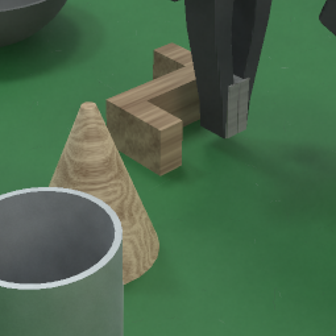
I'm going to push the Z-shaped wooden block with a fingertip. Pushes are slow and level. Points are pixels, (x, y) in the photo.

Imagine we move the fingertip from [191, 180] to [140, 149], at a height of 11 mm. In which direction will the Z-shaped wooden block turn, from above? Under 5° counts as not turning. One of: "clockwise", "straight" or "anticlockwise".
clockwise
